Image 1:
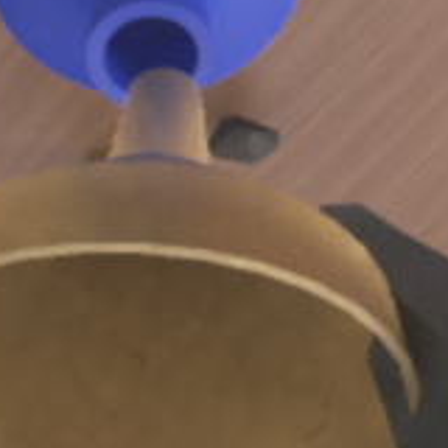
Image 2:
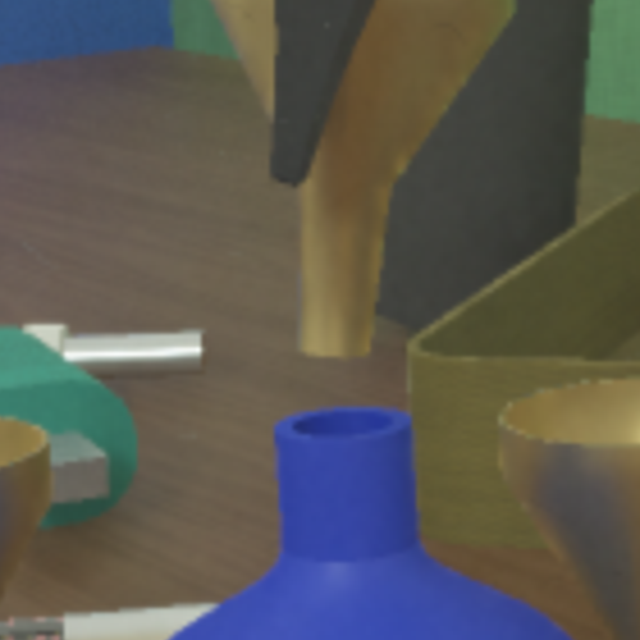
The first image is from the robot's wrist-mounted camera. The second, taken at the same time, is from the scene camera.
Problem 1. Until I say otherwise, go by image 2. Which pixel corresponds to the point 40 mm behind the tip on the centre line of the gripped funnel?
[352, 89]

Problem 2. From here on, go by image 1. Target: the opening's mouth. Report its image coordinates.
[151, 58]

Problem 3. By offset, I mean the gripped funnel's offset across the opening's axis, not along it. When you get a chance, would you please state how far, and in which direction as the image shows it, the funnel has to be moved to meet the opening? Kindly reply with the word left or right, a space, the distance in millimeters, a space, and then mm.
left 2 mm

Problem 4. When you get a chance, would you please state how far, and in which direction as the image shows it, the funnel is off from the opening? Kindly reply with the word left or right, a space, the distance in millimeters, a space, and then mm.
right 2 mm

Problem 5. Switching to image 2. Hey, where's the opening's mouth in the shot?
[343, 423]

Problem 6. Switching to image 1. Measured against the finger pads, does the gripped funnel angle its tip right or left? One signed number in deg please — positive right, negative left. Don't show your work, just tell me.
4.2

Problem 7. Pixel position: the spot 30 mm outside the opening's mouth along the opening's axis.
[157, 176]

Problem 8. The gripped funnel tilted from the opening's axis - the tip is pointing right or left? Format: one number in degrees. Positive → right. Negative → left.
4.1

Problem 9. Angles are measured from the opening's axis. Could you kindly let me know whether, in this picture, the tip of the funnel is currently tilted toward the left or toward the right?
The tip is tilted toward the right.

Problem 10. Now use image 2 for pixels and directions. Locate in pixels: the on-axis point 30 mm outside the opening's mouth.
[331, 231]

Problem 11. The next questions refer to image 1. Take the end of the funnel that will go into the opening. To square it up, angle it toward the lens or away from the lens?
Toward the lens

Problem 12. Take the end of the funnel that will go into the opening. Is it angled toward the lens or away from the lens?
Away from the lens

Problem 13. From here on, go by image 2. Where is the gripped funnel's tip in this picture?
[332, 350]

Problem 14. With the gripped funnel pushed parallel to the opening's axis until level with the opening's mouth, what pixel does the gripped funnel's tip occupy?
[337, 426]

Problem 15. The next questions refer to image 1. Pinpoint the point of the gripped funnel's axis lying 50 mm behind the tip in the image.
[144, 341]

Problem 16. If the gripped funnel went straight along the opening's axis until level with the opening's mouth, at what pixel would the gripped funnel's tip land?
[160, 59]

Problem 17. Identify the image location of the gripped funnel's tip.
[163, 100]
